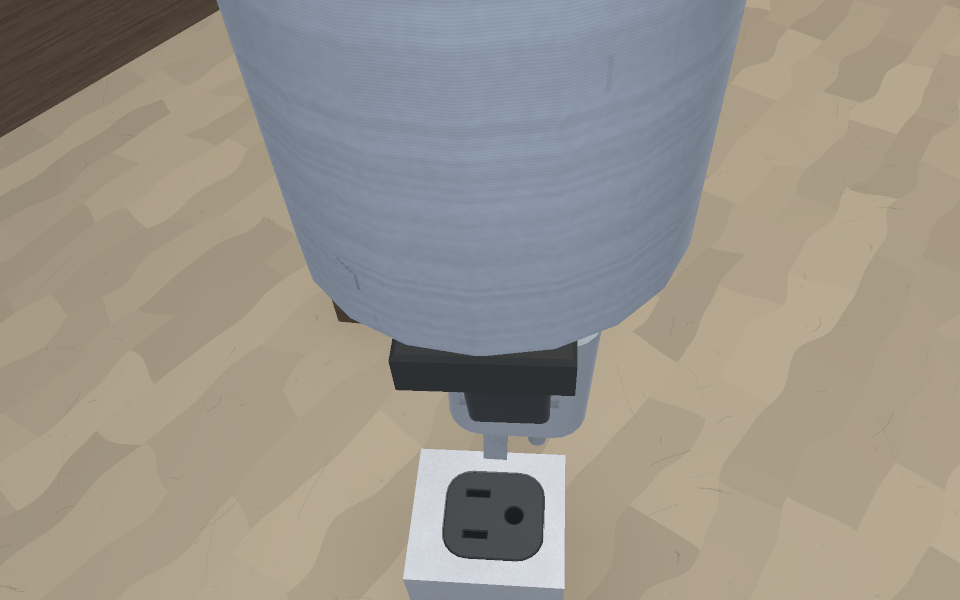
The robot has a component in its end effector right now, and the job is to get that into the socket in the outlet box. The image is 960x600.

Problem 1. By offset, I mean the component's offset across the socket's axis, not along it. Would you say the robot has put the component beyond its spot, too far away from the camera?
Yes

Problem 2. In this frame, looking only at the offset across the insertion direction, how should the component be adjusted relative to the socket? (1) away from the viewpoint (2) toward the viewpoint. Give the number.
2

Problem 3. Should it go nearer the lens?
Yes

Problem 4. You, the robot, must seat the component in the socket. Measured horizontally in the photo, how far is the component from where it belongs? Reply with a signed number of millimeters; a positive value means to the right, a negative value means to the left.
+7.3 mm
